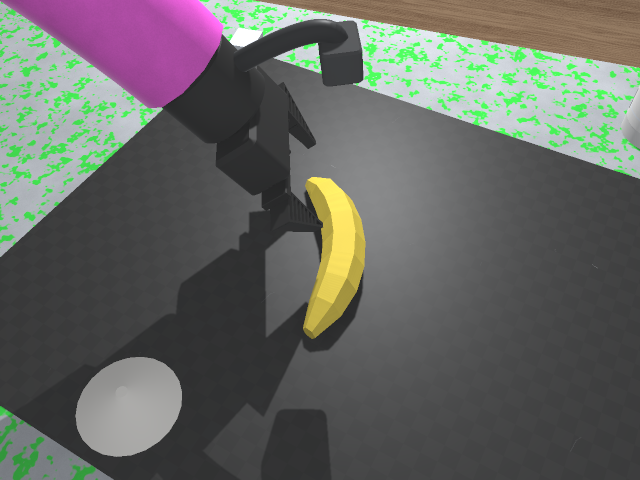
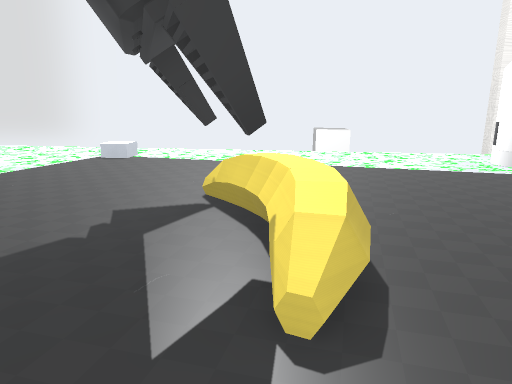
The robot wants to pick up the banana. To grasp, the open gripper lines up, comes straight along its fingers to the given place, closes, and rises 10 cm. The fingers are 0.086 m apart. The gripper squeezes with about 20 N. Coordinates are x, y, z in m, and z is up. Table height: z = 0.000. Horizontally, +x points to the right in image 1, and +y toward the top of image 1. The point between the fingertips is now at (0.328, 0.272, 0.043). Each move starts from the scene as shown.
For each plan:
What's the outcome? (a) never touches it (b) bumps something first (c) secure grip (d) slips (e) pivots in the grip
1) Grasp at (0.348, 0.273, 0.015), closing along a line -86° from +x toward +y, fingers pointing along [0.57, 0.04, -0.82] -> b
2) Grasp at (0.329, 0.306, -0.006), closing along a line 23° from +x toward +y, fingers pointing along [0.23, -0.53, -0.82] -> b
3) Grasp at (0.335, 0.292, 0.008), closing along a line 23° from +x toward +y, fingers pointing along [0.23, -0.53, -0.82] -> c
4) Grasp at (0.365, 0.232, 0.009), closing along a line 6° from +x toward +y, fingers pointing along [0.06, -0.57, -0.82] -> c
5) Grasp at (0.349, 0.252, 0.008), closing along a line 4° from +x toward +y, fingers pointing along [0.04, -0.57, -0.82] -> c
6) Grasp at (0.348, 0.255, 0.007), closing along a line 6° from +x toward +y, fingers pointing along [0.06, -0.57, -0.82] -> c
